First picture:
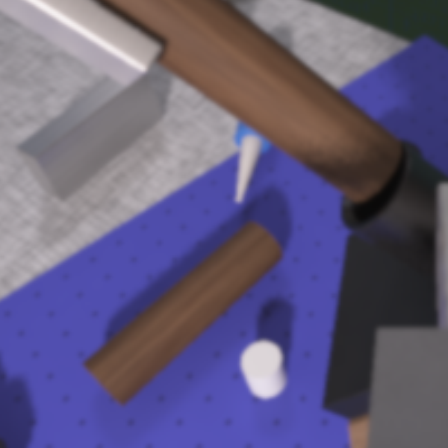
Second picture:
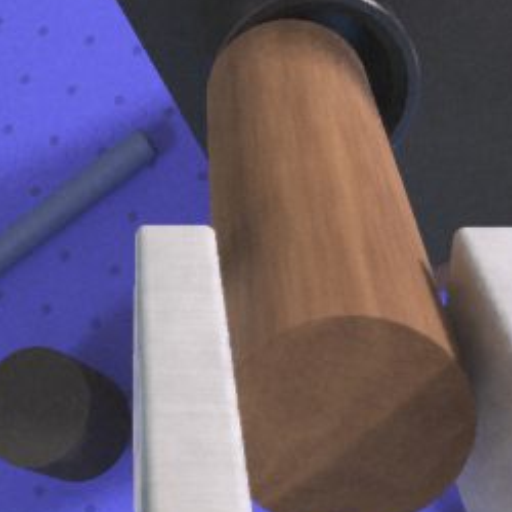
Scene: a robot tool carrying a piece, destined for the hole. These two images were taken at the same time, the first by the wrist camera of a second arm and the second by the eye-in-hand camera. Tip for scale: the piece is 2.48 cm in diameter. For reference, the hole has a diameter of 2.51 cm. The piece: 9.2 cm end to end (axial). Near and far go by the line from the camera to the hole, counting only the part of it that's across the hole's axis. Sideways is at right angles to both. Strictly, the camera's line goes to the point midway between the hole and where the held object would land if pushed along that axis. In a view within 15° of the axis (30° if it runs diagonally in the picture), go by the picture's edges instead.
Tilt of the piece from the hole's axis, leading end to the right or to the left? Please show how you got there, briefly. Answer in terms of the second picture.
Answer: Leading end at (286, 96)
50 mm back along its center line: (311, 237)
If it were straight, that would be at (330, 238)
The difference has a component of 17.7 px to the left
At about 8.24 px/mm, that's 17.7 / 8.24 = 2.1 mm
Its back end leans asin(2.1 / 50) = 2° that way, so its leading end points to the right
=> Right
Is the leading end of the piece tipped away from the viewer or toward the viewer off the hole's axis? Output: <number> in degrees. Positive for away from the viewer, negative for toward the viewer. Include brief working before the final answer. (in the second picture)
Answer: Leading end at (286, 96)
50 mm back along its center line: (311, 237)
If it were straight, that would be at (330, 238)
The difference has a component of 6.1 px toward the viewer
At about 7.27 px/mm, that's 6.1 / 7.27 = 0.8 mm
Its back end leans asin(0.8 / 50) = 1° that way, so its leading end points away from the viewer
=> 1
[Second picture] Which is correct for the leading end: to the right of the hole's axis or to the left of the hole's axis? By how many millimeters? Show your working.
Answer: Leading end at (286, 96), hole at (314, 91)
Gap along the axis ≈ 2.4 mm
Pushed straight in, it lands at (285, 91)
Its miss has a component of 28.0 px to the left
Scale that way ≈ 6.5 px/mm
Offset = 28.0 / 6.5 = 4.3 mm
=> 4.3 mm left
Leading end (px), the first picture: (373, 168)
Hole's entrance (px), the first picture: (373, 184)
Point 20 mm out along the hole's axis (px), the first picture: (324, 152)
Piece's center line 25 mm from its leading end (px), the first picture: (314, 123)
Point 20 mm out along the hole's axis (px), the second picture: (332, 139)
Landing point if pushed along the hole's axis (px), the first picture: (378, 171)
